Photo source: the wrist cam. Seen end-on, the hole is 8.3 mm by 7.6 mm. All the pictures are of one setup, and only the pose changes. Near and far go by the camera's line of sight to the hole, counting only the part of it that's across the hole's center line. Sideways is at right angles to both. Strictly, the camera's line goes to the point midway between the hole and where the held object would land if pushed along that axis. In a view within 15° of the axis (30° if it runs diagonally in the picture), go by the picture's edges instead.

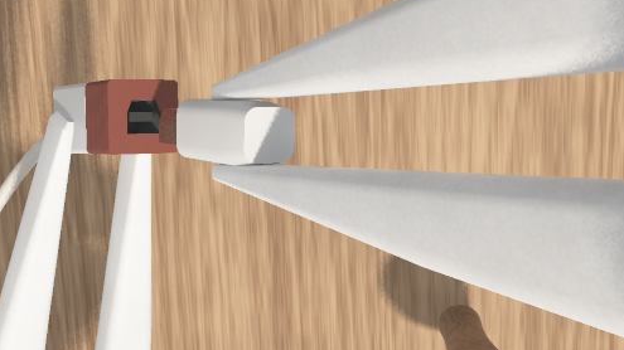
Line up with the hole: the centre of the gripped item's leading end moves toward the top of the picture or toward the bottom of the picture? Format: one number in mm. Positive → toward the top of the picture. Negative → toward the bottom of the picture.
2

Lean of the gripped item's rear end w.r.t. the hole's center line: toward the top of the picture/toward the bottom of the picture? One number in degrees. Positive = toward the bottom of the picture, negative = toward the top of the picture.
4

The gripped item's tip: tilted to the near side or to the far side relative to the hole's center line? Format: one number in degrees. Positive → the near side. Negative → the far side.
0

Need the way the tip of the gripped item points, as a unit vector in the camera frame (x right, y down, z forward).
[-0.47, -0.08, 0.88]

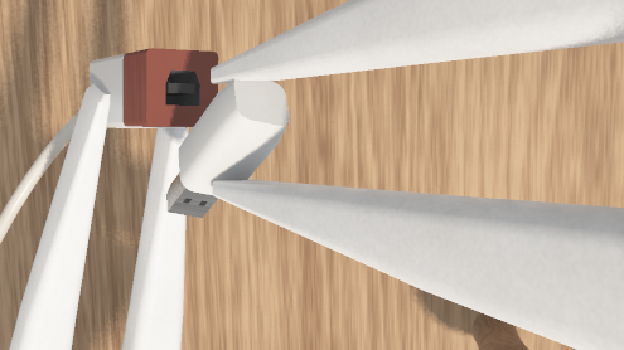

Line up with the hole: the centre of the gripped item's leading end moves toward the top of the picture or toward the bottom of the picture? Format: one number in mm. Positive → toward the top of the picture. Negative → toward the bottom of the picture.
24

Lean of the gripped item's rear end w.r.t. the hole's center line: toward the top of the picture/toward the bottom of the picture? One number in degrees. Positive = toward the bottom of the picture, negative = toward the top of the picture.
-33

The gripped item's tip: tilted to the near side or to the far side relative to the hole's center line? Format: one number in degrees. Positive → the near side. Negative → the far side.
1

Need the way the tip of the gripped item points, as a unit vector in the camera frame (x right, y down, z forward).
[-0.39, 0.54, 0.75]

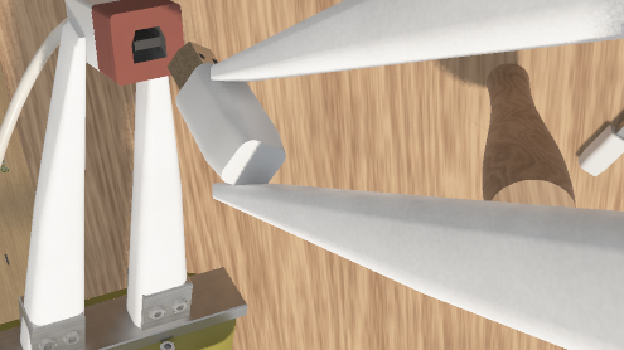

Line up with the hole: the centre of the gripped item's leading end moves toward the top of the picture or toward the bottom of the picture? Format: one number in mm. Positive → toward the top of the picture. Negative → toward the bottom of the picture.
-2

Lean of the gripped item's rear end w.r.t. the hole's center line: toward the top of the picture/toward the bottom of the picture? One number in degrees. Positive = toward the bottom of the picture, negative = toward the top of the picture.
19

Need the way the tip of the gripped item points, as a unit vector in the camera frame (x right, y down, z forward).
[-0.31, -0.61, 0.73]
